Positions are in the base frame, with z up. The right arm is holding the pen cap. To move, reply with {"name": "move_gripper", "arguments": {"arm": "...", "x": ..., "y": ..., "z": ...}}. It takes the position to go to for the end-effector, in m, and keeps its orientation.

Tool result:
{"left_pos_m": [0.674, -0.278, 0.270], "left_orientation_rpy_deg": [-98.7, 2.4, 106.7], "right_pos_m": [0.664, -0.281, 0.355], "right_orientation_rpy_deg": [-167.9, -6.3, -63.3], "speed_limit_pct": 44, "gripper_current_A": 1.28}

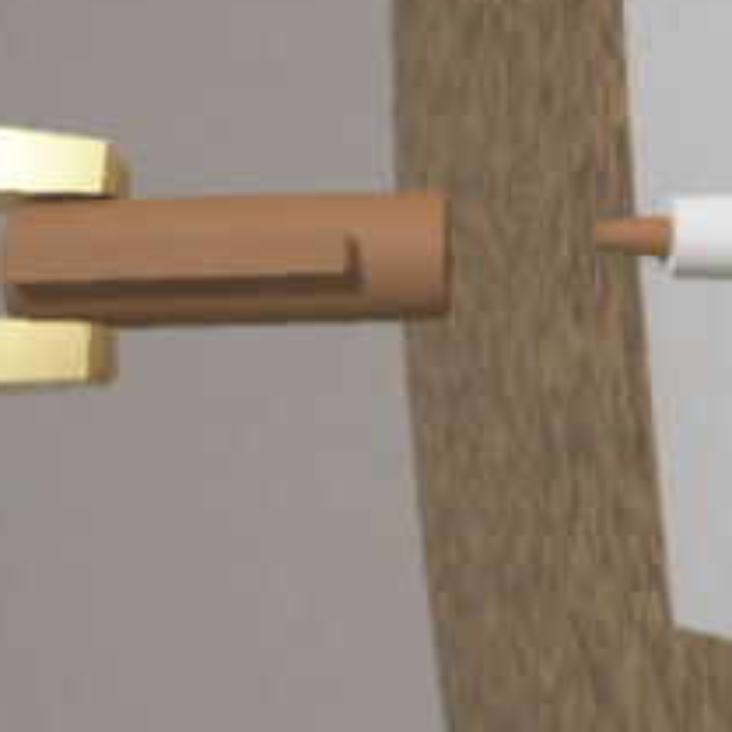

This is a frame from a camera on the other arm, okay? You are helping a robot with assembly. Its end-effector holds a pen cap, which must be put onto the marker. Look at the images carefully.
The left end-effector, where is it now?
[0.674, -0.278, 0.270]

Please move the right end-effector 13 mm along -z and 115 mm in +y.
{"name": "move_gripper", "arguments": {"arm": "right", "x": 0.664, "y": -0.166, "z": 0.342}}

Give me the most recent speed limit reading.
44%
